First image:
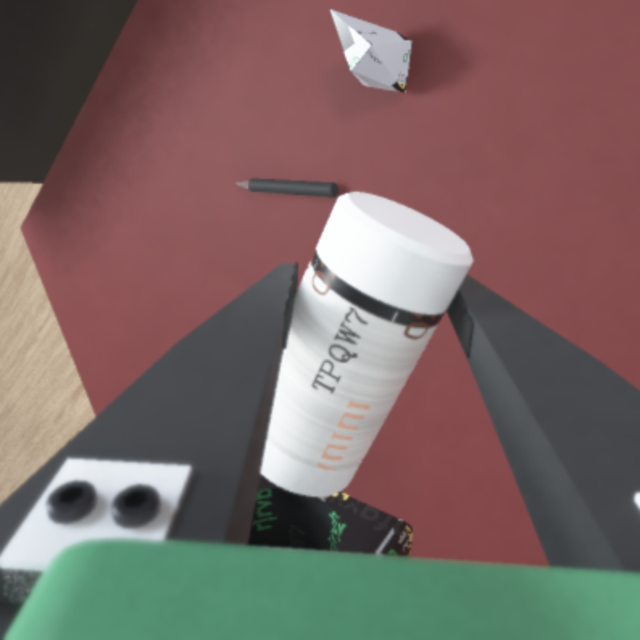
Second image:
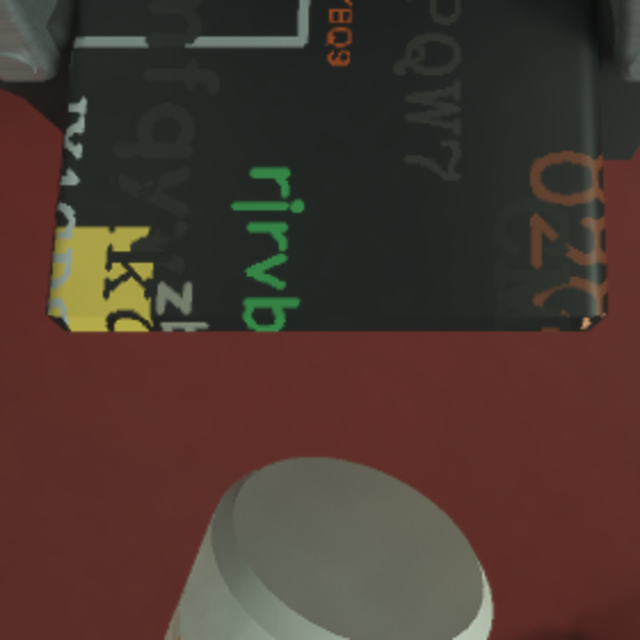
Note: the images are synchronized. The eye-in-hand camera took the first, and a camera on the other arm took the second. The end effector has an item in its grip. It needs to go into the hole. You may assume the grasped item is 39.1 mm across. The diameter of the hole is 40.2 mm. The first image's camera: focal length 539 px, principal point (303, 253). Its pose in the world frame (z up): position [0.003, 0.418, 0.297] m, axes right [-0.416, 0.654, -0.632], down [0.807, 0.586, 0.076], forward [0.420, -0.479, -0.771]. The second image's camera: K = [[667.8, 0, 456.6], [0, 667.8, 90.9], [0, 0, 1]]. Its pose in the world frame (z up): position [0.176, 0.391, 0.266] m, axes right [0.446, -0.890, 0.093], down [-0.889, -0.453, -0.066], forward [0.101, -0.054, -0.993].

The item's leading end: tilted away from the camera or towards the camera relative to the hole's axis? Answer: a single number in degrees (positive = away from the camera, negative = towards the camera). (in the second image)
-9

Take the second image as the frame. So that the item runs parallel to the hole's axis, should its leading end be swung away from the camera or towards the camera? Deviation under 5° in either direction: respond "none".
away

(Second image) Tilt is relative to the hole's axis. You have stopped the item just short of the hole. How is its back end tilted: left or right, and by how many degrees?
Left, 20°

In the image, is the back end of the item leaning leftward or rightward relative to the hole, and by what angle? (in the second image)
Leftward, 20°

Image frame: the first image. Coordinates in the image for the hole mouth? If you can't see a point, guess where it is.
(280, 527)

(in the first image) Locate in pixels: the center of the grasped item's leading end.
(294, 449)

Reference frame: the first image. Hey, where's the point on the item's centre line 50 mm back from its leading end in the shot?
(359, 320)

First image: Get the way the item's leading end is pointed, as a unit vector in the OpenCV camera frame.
[-0.37, 0.86, 0.34]

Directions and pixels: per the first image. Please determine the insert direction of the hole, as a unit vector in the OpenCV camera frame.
[-0.02, 0.97, 0.24]

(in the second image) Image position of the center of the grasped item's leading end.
(361, 536)

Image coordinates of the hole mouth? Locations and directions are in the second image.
(396, 301)

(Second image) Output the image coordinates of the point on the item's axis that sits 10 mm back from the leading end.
(334, 609)

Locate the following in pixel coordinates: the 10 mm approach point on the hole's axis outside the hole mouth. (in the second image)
(395, 377)

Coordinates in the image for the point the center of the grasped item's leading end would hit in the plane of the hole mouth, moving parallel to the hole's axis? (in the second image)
(366, 300)

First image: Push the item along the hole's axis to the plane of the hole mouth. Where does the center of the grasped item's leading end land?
(293, 530)

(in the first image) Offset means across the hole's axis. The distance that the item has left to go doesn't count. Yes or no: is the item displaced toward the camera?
Yes

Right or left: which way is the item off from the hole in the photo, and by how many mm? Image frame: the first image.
Right, 4.3 mm

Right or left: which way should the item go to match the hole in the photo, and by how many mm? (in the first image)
Left, 4.3 mm
